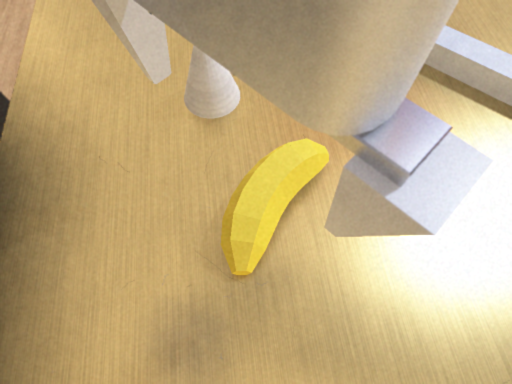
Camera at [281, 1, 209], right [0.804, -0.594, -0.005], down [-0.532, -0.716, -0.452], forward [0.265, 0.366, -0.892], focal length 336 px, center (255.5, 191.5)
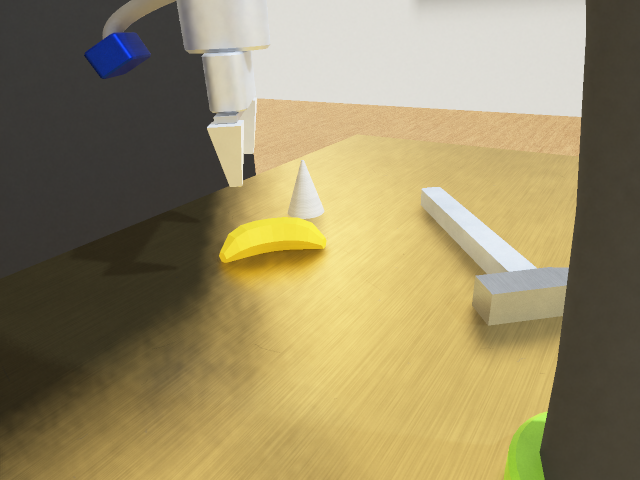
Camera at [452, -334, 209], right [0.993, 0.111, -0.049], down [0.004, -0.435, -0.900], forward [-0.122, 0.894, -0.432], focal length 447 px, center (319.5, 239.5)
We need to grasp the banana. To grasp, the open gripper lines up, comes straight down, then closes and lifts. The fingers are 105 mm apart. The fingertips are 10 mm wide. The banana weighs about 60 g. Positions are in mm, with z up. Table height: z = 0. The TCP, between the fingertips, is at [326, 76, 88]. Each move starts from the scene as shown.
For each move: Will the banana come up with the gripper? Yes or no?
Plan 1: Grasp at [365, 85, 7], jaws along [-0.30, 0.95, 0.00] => Yes
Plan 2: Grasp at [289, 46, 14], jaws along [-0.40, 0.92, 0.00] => No
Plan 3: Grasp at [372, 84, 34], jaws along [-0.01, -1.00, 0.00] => No
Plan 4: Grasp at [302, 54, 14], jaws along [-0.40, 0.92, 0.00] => No
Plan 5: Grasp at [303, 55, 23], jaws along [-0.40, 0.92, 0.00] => No
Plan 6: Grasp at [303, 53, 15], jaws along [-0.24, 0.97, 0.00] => No
